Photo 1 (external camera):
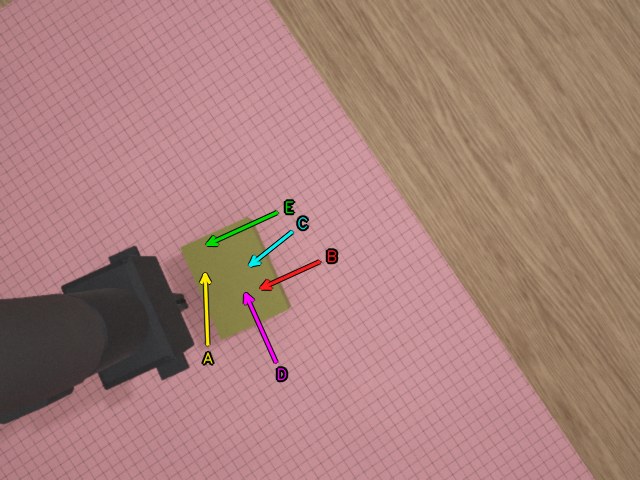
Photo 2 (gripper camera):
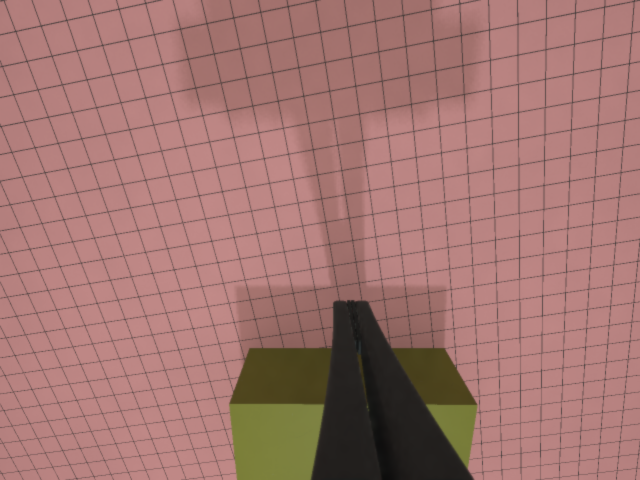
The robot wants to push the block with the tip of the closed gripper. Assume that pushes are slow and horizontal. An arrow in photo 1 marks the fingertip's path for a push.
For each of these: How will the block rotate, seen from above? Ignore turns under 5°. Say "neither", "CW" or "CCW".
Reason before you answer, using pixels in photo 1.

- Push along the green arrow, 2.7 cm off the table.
Center of mass: (237, 277)
Path: (276, 212) to (208, 244)
Looking along the push, its line passes 3.5 cm right of the center of mass.
Pushing on the right turns it counterclockwise.
Answer: CCW
